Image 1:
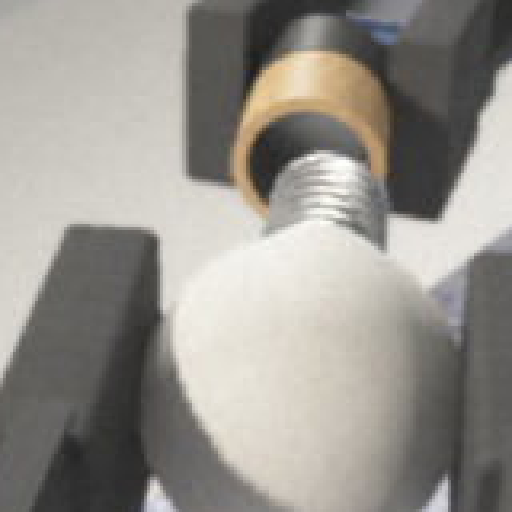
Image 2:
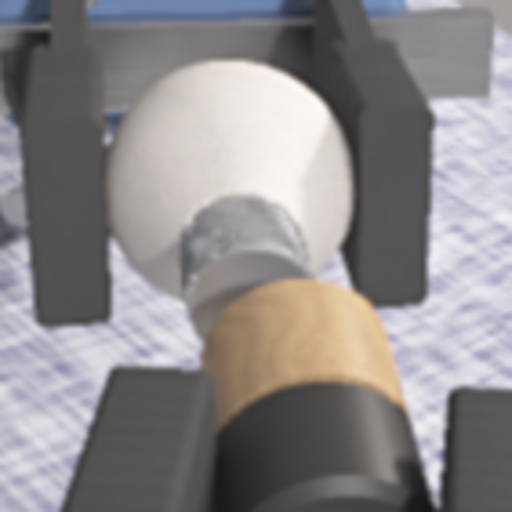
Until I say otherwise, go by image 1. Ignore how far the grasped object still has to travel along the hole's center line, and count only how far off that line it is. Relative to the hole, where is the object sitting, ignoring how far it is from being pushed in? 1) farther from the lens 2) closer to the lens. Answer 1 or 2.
2
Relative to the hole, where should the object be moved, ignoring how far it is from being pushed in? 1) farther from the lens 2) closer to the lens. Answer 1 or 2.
1
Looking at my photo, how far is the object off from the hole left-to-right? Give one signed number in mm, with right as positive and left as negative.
+3 mm
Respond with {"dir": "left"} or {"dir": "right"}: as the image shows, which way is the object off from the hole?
{"dir": "right"}
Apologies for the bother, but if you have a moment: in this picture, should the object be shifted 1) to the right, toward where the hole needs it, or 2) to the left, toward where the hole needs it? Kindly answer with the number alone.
2
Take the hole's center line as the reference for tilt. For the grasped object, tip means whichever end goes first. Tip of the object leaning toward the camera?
Yes
